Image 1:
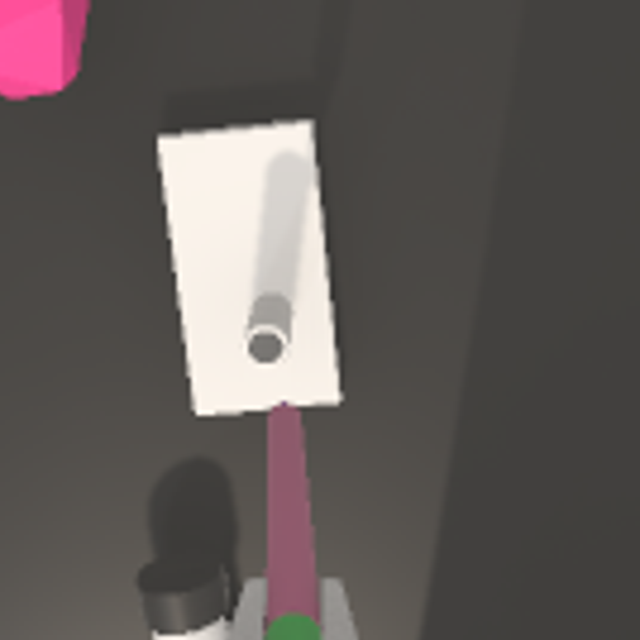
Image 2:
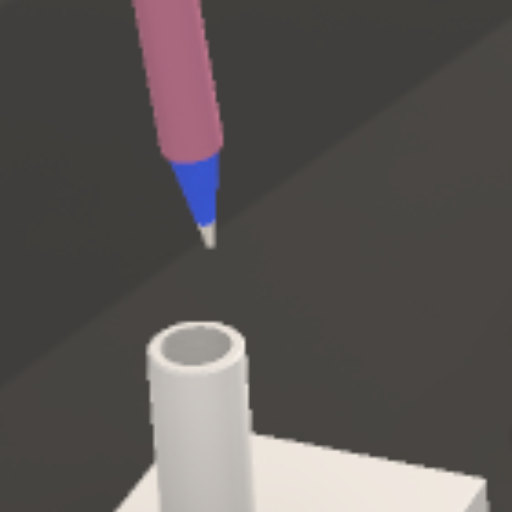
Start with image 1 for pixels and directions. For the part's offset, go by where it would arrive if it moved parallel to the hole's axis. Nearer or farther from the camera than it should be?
farther
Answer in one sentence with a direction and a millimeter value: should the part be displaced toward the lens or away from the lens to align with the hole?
It should be displaced 11.3 mm toward the lens.
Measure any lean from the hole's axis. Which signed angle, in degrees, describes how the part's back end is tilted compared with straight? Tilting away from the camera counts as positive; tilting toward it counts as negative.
-5°
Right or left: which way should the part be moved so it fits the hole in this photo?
left
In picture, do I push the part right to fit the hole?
No
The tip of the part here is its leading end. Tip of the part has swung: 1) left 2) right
1
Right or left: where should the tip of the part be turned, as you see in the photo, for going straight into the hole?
right
